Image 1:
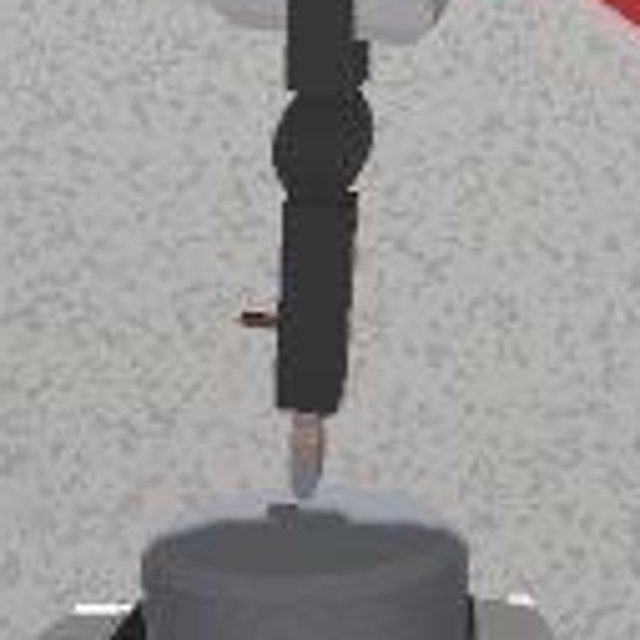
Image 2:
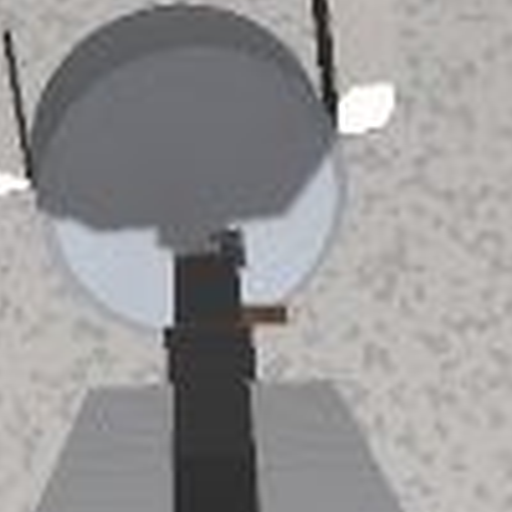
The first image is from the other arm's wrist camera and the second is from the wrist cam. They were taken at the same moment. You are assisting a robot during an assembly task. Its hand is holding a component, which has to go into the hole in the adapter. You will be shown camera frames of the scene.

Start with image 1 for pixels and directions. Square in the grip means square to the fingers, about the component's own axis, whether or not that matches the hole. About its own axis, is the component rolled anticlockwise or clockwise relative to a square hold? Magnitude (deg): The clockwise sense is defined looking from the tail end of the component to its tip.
Unclear from this view: probably between 28° clockwise and 6° anticlockwise. A closer look or another angle would help.
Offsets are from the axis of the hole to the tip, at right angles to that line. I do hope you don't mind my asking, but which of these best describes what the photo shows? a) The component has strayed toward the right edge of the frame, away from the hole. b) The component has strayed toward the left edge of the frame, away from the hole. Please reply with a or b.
a
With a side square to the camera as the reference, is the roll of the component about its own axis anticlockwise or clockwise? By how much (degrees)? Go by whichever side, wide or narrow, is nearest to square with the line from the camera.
Unclear from this view: probably between 18° clockwise and 42° anticlockwise. A closer look or another angle would help.
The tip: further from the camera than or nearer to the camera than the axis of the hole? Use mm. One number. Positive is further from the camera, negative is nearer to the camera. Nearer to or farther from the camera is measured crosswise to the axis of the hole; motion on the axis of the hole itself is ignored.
-2
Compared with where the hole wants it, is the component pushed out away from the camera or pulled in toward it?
Pulled in
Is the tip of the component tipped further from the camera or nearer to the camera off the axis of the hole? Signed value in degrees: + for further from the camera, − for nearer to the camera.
8
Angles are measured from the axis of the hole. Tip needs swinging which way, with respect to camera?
Toward the camera.
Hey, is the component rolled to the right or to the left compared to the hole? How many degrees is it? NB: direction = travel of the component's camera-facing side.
Hard to tell from this view: somewhere between 21° left and 13° right. I'd look again from closer, or from another side.
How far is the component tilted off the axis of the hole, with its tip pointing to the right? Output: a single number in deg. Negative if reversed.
-5
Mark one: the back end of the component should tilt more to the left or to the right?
left
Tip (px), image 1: (304, 496)
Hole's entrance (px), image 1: (282, 510)
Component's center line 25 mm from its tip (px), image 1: (317, 275)
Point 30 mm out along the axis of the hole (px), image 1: (268, 236)
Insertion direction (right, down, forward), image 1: [0.02, 0.94, 0.33]
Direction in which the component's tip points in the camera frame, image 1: [-0.08, 0.89, 0.46]
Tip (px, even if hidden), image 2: (206, 251)
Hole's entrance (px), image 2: (228, 250)
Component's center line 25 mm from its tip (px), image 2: (209, 337)
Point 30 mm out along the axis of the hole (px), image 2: (275, 388)
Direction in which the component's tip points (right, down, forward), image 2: [0.02, -0.15, 0.99]
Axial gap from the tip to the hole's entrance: 2 mm
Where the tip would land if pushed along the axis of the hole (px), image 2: (204, 244)
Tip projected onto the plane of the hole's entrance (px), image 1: (305, 513)
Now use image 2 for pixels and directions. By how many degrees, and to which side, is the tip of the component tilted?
5° to the right
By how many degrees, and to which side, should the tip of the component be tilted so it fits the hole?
5° to the left
